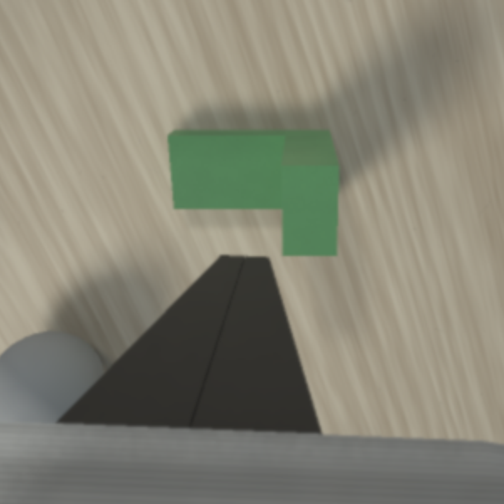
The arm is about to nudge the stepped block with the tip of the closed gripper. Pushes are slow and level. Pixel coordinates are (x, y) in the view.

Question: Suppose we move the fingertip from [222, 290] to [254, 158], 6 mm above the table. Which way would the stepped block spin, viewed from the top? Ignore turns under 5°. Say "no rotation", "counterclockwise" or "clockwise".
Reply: clockwise
